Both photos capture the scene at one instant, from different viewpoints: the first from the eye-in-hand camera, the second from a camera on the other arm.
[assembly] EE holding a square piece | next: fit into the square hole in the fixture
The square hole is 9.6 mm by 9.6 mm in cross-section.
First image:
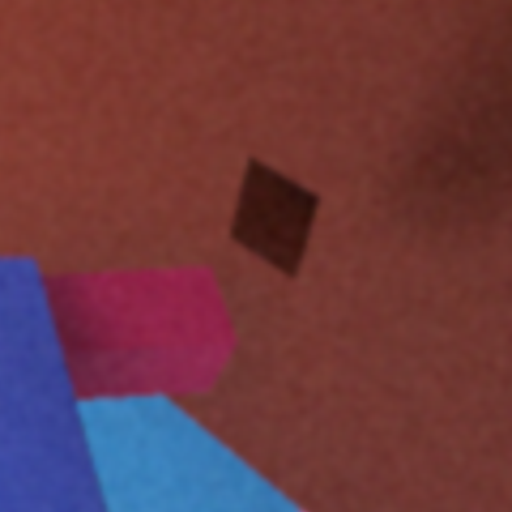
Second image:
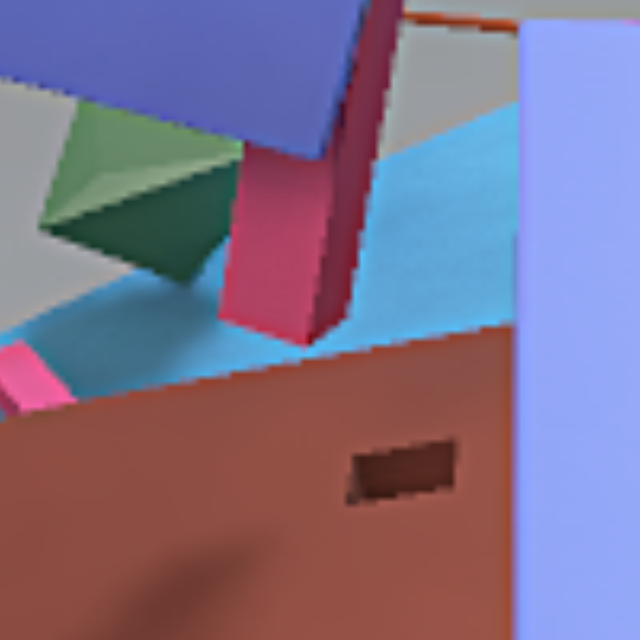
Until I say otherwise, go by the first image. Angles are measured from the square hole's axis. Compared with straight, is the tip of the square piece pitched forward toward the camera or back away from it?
The tip is pitched forward toward the camera.
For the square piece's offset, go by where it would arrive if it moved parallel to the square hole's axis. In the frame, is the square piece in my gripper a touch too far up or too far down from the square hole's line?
down
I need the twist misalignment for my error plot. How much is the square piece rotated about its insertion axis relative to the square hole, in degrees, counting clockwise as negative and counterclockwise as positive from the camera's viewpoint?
-20°
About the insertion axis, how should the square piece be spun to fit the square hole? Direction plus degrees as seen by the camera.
CCW 20°
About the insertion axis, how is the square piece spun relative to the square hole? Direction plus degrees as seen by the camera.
CW 20°
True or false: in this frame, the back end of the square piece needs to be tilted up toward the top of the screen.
False
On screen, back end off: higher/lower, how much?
Higher, 14°
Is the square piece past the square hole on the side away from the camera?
No
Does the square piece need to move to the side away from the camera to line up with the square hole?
Yes
